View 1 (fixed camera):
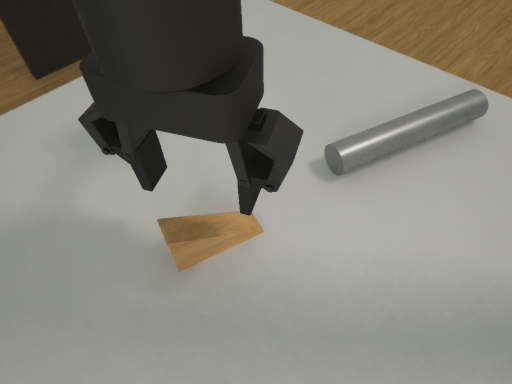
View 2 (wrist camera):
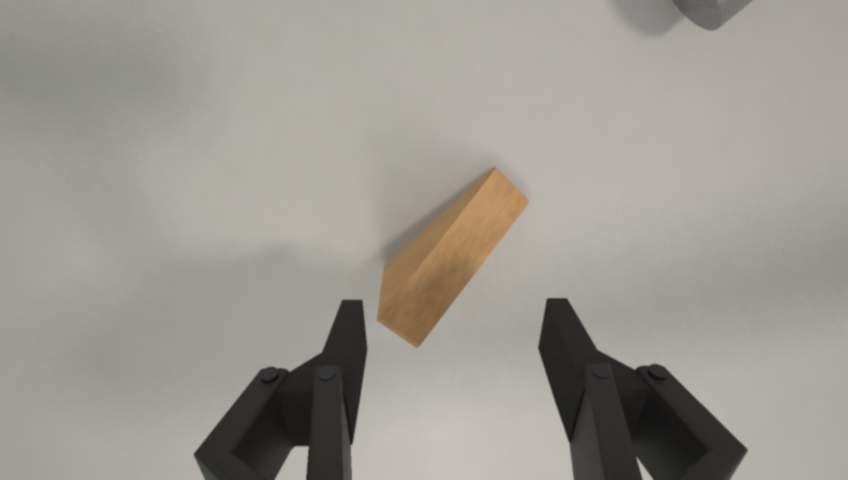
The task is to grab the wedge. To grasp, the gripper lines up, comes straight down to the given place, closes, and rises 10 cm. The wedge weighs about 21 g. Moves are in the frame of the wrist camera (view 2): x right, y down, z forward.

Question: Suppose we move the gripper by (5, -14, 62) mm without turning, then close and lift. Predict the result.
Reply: A finger hits the wedge on the way in.
